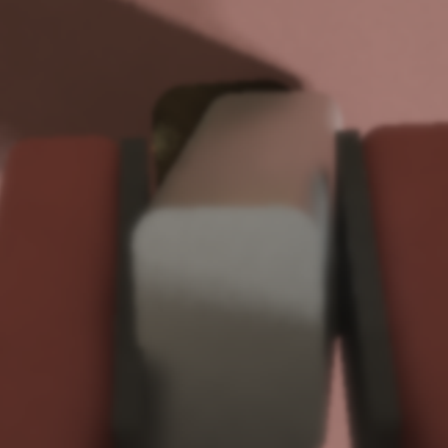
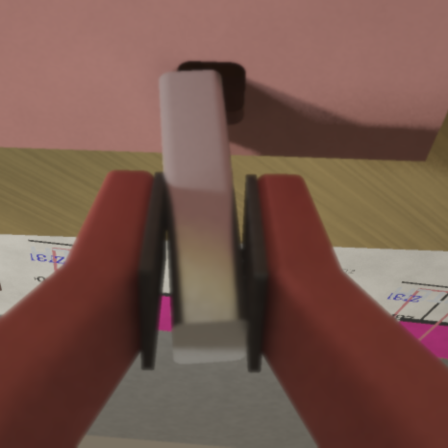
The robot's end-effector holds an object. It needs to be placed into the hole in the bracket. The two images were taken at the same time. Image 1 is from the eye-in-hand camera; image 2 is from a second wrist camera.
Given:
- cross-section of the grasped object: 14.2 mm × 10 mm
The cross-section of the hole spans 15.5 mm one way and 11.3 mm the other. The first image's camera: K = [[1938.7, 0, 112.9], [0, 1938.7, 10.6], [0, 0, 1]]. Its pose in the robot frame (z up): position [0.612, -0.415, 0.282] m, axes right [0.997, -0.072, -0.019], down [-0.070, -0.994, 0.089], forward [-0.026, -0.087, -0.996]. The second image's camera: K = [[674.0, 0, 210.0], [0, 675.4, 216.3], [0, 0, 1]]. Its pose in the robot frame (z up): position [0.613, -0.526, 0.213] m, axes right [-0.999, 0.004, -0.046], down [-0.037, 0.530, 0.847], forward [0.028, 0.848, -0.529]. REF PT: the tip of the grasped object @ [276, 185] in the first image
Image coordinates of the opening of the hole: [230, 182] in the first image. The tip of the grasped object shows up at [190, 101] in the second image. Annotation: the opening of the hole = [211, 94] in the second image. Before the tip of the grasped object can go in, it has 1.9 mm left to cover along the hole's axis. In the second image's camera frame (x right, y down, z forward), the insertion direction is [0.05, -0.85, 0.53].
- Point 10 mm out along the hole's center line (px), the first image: [236, 206]
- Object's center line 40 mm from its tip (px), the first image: [233, 325]
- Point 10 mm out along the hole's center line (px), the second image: [208, 141]
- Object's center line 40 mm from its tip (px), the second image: [208, 325]
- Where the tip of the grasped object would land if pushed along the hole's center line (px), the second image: [191, 93]
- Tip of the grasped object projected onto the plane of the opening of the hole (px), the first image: [275, 181]
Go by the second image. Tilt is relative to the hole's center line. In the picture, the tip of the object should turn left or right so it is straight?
right
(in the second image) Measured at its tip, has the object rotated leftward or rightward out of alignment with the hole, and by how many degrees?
Leftward, 7.1°
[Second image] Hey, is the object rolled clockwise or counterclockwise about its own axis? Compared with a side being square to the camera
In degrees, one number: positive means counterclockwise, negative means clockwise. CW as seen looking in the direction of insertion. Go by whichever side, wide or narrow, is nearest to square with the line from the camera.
-2.9
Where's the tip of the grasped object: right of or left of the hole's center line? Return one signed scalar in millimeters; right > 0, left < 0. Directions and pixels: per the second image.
-3.4
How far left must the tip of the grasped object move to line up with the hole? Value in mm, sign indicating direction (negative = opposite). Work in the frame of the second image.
-3.4
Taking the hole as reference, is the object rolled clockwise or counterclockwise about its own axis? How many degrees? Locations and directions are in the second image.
Clockwise, 1.4°
